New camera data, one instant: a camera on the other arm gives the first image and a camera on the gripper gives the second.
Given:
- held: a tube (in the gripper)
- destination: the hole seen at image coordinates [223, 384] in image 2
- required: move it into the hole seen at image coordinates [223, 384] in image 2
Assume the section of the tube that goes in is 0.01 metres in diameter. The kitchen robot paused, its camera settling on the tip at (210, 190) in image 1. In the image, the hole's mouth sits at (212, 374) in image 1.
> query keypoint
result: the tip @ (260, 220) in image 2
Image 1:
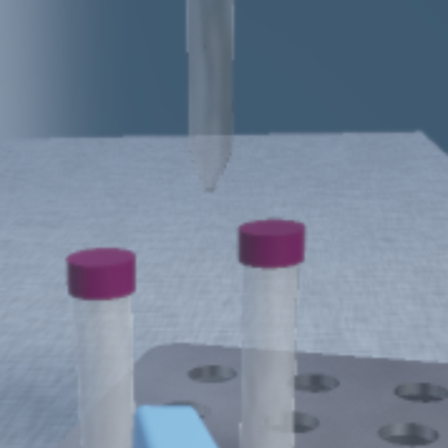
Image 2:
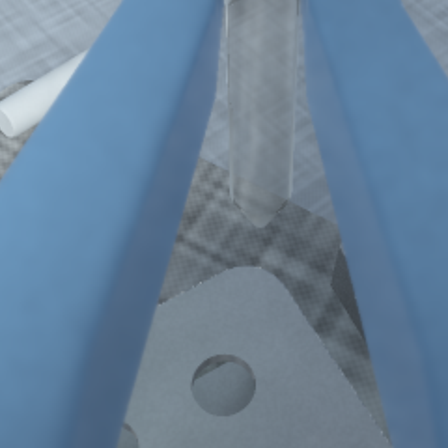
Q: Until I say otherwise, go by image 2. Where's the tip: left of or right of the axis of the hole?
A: Right

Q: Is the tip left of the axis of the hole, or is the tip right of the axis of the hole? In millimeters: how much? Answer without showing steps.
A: Right, 7 mm

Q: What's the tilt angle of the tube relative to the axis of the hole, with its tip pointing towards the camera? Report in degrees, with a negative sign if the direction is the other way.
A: 0

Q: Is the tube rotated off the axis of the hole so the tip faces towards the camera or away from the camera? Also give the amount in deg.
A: 0°

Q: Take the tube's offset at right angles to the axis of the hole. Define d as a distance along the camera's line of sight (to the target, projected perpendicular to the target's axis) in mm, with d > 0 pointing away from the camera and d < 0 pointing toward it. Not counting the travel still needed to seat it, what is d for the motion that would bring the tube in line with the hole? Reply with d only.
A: -7

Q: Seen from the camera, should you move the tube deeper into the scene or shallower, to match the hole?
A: Shallower

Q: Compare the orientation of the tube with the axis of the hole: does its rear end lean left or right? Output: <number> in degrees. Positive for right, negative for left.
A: 0
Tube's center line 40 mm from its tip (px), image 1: (210, 8)
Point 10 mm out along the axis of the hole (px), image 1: (212, 335)
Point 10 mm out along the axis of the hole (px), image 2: (222, 358)
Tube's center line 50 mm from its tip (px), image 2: (262, 12)
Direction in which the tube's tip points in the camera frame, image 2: [-0.02, 0.73, 0.68]
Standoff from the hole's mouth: 43 mm
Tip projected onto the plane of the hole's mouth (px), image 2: (258, 347)
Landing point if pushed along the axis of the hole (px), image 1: (209, 360)

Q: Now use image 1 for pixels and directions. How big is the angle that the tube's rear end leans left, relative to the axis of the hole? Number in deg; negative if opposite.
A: 0
